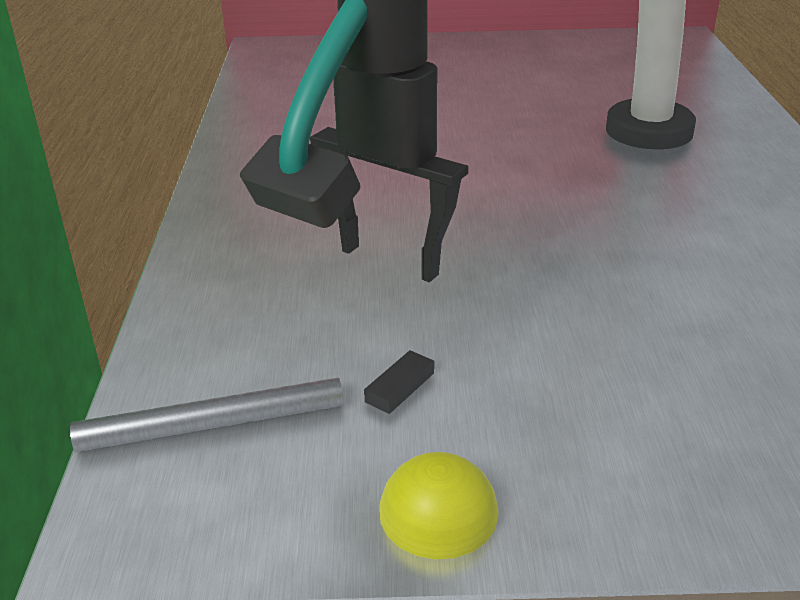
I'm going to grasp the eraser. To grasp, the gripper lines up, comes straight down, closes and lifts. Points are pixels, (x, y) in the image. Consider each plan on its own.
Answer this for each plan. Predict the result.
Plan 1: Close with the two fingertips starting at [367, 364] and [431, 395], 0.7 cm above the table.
It's held firmly, and lifts cleanly.
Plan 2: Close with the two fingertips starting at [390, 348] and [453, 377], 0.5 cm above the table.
It's held firmly, and lifts cleanly.
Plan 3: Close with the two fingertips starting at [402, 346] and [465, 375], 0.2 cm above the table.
The fingers miss it, and close on air.
